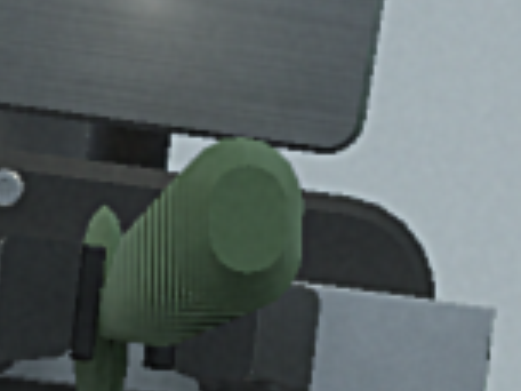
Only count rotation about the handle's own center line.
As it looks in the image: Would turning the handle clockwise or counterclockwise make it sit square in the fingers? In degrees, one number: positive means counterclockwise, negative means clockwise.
-5.8
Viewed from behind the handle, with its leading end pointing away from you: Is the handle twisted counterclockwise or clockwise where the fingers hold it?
clockwise
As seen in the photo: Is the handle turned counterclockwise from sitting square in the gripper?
yes
